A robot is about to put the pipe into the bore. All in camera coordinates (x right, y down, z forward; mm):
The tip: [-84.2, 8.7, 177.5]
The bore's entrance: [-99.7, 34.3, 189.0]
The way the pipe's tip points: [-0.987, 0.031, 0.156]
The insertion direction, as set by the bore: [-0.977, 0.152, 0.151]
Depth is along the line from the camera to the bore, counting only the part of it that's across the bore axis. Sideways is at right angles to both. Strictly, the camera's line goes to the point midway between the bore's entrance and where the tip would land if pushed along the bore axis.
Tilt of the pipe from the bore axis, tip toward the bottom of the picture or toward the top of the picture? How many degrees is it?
7° up

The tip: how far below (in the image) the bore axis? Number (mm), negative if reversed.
-22.5

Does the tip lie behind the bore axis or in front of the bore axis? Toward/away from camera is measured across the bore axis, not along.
in front
